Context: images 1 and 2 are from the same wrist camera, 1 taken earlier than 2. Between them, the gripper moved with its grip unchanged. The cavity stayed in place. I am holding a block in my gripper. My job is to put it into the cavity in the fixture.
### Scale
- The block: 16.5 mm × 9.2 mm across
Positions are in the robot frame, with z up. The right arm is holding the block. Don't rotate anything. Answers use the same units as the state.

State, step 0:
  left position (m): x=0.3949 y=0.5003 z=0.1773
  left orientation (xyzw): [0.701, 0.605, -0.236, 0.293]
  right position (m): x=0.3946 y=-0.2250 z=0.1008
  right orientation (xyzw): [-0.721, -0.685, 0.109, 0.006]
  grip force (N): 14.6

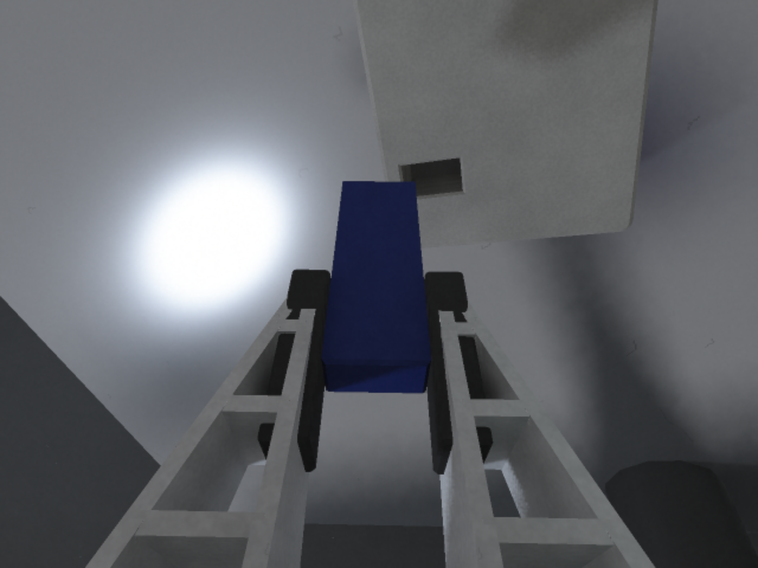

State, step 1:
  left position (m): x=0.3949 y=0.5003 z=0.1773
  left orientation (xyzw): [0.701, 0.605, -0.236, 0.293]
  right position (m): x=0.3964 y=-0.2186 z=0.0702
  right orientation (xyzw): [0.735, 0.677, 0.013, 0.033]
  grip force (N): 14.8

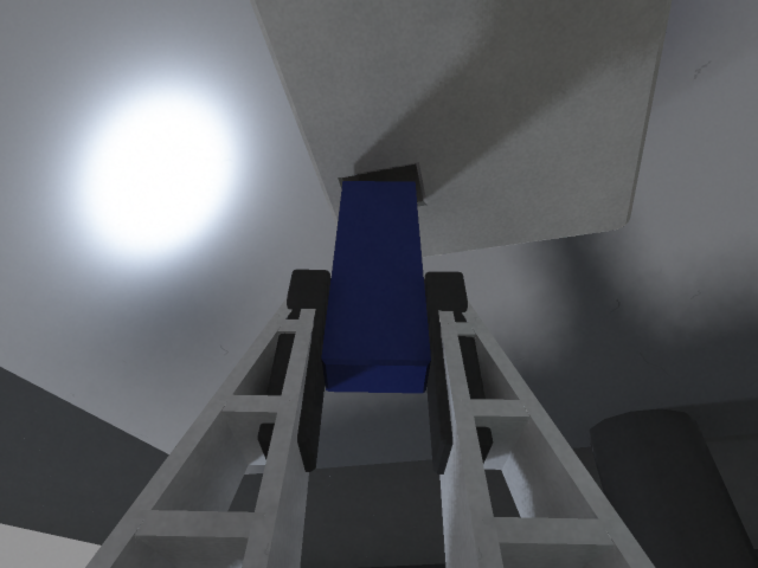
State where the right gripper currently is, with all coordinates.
x=0.3964 y=-0.2186 z=0.0702
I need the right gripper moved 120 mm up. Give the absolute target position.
x=0.3964 y=-0.2186 z=0.1902
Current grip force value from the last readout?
14.8 N
